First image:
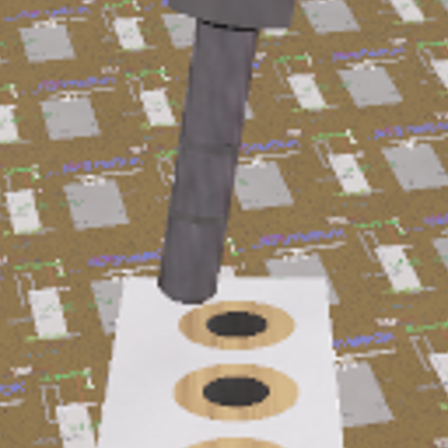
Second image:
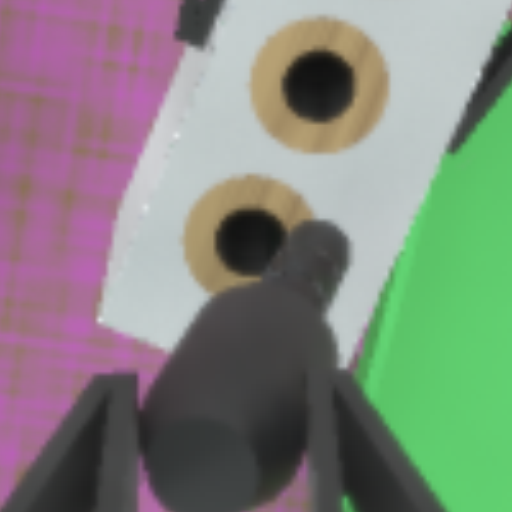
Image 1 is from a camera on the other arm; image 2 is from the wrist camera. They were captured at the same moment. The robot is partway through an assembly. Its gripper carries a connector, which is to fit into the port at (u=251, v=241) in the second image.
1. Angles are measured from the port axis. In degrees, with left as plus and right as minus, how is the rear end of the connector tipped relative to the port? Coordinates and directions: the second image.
+10.7°

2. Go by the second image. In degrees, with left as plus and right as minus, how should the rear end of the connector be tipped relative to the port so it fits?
-10.7°

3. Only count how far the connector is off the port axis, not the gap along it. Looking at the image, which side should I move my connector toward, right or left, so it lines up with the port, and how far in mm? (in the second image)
Left, 6.2 mm

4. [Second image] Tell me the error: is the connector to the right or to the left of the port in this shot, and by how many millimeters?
To the right, 6.2 millimeters
